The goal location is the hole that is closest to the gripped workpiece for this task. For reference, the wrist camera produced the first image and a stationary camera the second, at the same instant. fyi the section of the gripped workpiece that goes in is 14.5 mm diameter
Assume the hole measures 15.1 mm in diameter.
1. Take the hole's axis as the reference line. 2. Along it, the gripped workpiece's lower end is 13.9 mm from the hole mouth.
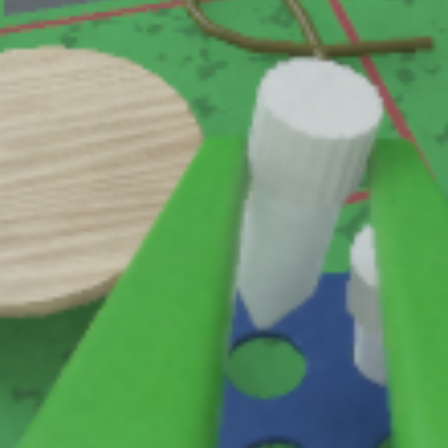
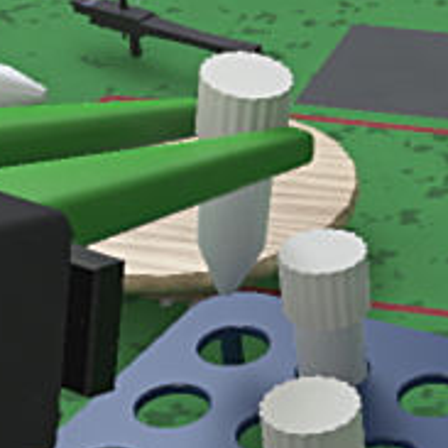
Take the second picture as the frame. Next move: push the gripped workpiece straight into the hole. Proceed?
No. Tilt the gripped workpiece's tail end 10 deg to the left and 5 deg away from the viewer, pivoting on its lower end. Then guide it straight in.
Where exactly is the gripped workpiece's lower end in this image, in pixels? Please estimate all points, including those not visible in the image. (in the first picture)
(262, 320)
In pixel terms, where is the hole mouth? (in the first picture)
(265, 363)
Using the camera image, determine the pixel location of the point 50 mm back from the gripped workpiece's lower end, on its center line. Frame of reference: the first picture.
(319, 108)
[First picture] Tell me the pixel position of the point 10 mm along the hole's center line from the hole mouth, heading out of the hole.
(264, 333)
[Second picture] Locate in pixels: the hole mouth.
(233, 345)
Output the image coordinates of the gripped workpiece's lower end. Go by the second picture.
(226, 290)
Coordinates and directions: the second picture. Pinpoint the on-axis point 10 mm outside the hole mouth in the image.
(228, 306)
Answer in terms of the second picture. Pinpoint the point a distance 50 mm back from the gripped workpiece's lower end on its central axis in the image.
(245, 85)
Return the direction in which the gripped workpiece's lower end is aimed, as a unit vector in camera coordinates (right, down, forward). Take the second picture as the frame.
[-0.19, 0.78, 0.59]
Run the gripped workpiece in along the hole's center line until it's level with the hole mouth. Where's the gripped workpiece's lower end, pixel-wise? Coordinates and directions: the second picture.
(232, 345)
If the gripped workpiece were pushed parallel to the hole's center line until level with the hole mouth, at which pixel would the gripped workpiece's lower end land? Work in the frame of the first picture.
(264, 363)
